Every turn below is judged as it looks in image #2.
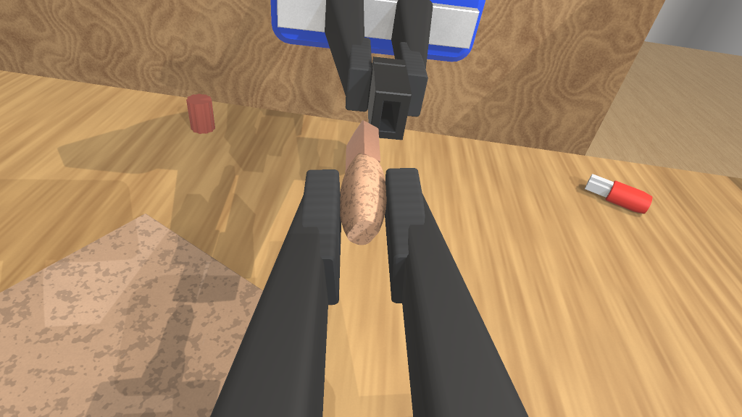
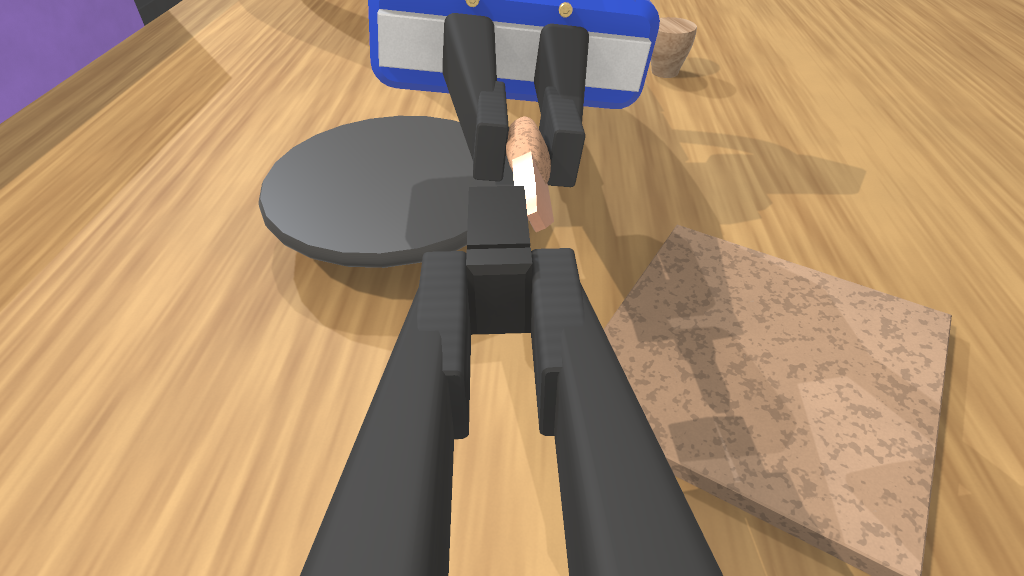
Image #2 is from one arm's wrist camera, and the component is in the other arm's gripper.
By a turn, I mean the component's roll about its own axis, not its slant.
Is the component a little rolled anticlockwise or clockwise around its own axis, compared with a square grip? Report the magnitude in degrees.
32° anticlockwise
